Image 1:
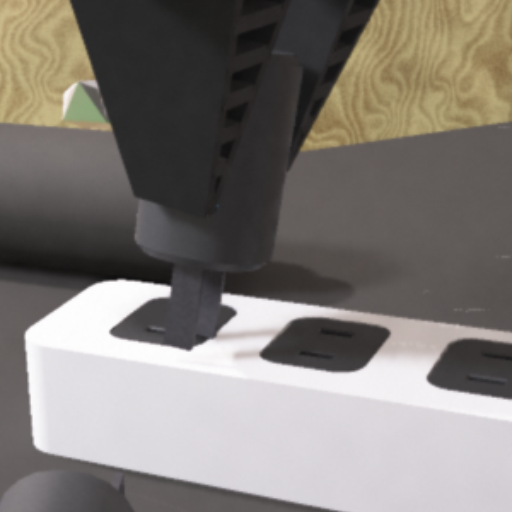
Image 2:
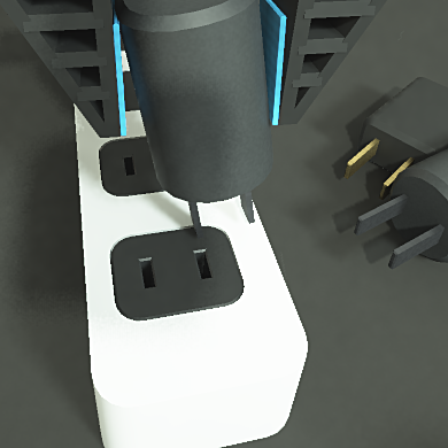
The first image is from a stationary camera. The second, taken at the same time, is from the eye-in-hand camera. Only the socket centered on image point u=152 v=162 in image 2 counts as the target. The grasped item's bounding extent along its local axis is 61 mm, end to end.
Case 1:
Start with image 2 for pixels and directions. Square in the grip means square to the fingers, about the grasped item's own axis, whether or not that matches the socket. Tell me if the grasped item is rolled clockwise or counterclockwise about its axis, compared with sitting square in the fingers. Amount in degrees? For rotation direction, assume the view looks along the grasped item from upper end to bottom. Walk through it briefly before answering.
Across its bottom, its midline runs from [194, 230] to [251, 214]
Square in the fingers, that would run from [194, 228] to [251, 216]
So it's rolled about 5° counterclockwise
Final answer: 5 degrees counterclockwise

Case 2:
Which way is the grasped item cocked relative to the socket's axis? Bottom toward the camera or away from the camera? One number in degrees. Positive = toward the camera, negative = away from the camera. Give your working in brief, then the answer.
If it were straight, the grasped item would be seen about 41° from end-on
It's seen about 44° from end-on
Its upper end leans 44 - 41 = 3° away from the camera, so its bottom points toward the camera
Final answer: 3

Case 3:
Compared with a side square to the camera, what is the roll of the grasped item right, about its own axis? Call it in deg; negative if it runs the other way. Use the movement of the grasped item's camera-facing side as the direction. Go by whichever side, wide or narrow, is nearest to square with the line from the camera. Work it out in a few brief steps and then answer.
Across its bottom, its midline runs from [194, 230] to [251, 214]
Square to the camera, that would run from [194, 227] to [252, 217]
So it's rolled about 8° right
Final answer: 8

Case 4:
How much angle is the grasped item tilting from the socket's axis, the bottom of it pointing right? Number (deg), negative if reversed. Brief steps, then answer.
Bottom at [223, 222]
50 mm back along its center line: [191, 38]
If it were straight, that would be at [240, 43]
The difference has a component of 48.6 px left
At about 5.28 px/mm, that's 48.6 / 5.28 = 9.2 mm
Its upper end leans asin(9.2 / 50) = 11° that way, so its bottom points right
Final answer: 11

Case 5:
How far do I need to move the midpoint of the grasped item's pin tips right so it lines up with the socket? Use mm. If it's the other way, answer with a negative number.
-18.7

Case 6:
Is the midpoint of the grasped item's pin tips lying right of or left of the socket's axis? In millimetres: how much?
18.7 mm right

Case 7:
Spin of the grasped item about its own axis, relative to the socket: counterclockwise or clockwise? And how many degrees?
1 degree counterclockwise

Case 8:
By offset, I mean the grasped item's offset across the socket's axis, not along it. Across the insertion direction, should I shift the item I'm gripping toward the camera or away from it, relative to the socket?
I should shift it away from the camera.
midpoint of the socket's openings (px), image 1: [325, 343]
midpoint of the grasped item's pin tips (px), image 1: [189, 342]
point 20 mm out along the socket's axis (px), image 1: [328, 252]
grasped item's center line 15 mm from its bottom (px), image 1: [199, 273]
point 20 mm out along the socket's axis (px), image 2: [151, 104]
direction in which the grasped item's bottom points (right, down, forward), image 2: [0.15, 0.82, 0.55]
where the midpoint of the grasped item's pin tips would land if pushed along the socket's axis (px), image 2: [222, 226]
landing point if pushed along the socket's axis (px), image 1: [189, 349]

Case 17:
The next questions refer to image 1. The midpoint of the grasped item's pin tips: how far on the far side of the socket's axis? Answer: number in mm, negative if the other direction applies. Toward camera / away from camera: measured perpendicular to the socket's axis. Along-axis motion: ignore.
-3.4

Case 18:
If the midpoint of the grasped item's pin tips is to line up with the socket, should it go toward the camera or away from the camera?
away
